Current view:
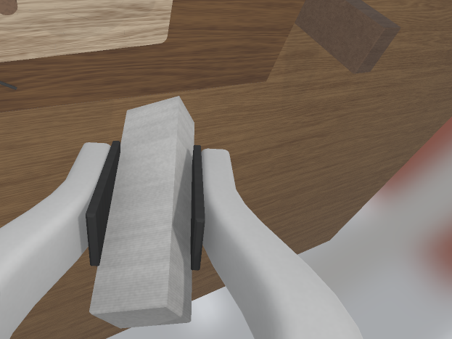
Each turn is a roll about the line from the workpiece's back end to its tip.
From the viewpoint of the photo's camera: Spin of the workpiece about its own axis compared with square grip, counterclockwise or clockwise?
counterclockwise
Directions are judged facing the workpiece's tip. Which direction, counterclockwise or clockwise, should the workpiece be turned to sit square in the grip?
counterclockwise
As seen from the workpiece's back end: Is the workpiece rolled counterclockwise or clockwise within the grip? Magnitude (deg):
counterclockwise, 24.9°
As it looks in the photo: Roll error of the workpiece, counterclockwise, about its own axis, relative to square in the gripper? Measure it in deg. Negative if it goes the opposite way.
24.9
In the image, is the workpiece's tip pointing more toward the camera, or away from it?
away
